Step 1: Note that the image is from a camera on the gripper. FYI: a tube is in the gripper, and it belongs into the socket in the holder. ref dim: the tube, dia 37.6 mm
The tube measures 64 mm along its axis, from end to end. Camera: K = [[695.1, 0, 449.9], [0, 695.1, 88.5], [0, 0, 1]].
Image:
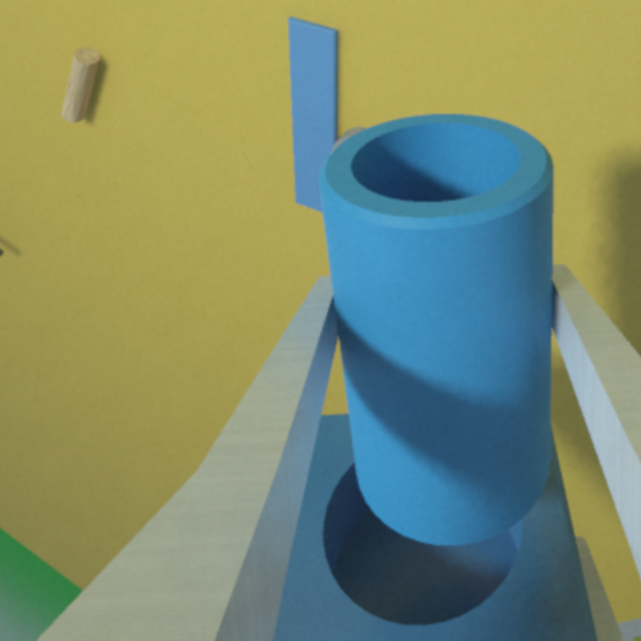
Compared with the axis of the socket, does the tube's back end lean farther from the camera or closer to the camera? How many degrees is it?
farther, 1°
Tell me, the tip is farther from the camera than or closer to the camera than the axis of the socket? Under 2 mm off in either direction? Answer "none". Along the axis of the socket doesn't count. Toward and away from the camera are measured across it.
none
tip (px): [452, 451]
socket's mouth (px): [423, 516]
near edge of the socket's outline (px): [426, 624]
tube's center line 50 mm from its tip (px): [440, 233]
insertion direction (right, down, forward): [0.03, 0.92, 0.39]
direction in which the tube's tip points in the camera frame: [0.04, 0.93, 0.37]
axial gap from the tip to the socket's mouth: 17.6 mm
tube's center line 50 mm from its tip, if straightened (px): [443, 237]
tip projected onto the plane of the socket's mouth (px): [455, 512]
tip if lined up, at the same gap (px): [418, 454]
